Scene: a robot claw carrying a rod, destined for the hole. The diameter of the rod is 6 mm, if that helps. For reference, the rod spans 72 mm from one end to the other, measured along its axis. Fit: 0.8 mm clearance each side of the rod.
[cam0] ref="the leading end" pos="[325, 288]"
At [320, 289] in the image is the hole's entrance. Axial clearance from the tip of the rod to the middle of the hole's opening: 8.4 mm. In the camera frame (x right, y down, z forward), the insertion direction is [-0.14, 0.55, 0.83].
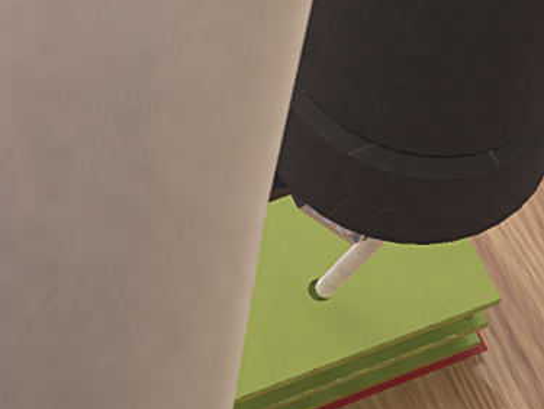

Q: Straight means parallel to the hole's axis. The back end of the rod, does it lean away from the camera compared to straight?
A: No

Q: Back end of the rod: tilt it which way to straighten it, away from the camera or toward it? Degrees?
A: Away from the camera, 9°

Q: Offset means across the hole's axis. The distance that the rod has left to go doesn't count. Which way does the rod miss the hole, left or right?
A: right

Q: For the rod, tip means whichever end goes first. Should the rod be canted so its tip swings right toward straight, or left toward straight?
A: Right

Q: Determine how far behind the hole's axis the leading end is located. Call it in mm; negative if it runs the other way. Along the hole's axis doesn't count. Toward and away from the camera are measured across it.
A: -2.9

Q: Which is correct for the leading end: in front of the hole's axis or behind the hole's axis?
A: In front

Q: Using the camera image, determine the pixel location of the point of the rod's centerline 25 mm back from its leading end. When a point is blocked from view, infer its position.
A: [344, 268]

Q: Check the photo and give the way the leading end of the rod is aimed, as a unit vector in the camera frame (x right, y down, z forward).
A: [-0.22, 0.37, 0.90]

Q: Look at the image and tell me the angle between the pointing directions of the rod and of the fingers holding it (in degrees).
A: 15

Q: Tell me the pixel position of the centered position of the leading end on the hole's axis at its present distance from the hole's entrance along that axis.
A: [323, 278]

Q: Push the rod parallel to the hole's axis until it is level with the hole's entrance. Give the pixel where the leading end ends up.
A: [321, 299]

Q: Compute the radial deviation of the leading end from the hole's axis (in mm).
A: 3.2
